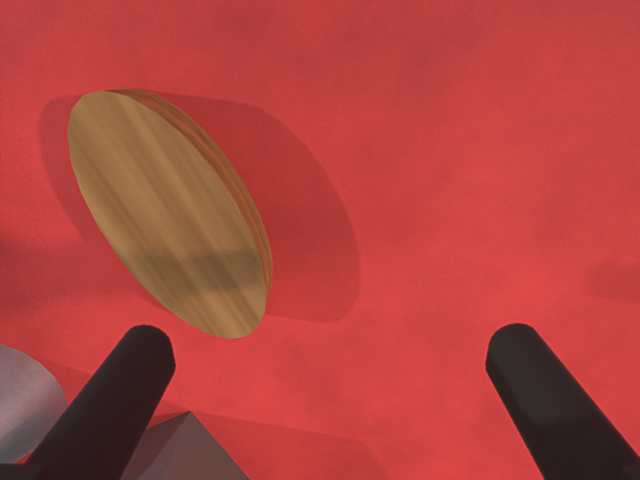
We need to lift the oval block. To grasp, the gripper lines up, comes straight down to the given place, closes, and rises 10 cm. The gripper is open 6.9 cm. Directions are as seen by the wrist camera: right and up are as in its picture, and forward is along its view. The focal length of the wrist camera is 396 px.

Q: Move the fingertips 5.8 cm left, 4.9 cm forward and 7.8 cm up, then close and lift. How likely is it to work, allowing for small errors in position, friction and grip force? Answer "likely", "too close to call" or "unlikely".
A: unlikely
